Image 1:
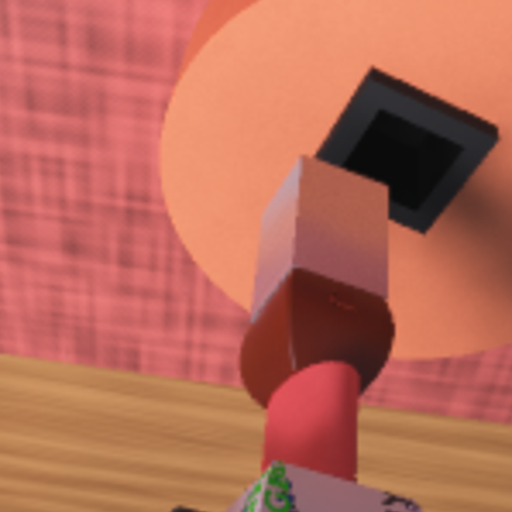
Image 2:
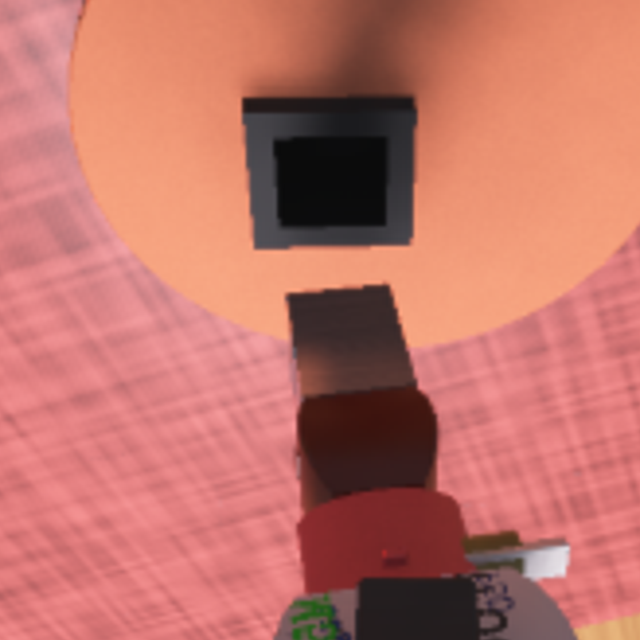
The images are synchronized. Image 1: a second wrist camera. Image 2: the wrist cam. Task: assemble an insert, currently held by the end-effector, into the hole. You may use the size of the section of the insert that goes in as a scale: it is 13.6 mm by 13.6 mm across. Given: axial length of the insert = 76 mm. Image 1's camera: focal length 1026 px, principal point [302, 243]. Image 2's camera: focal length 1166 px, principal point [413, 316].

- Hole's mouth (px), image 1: [399, 162]
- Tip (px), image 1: [324, 197]
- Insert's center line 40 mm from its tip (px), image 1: [308, 443]
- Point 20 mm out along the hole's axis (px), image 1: [397, 246]
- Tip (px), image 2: [338, 327]
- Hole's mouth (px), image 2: [331, 183]
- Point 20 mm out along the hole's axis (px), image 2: [335, 280]
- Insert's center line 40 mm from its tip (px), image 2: [388, 560]
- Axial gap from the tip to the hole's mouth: 15.8 mm
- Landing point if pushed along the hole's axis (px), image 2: [335, 250]
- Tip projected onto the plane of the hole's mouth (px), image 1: [331, 133]
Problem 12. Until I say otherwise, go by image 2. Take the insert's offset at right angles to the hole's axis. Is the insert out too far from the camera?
Yes
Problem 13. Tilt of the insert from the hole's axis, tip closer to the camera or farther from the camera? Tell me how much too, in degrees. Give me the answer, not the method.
Farther, 4 degrees
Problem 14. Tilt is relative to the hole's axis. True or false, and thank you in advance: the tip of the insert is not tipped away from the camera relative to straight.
False
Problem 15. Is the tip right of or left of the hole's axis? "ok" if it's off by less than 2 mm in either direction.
ok
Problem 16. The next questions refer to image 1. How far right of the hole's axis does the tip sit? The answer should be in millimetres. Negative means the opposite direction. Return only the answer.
-10.9
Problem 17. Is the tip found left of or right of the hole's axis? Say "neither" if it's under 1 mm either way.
Left
